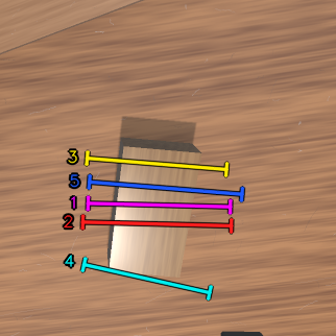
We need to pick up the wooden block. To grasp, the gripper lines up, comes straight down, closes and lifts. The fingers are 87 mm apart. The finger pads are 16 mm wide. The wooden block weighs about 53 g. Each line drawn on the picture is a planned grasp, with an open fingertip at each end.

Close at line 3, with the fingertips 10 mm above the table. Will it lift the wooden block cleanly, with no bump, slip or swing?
Yes.
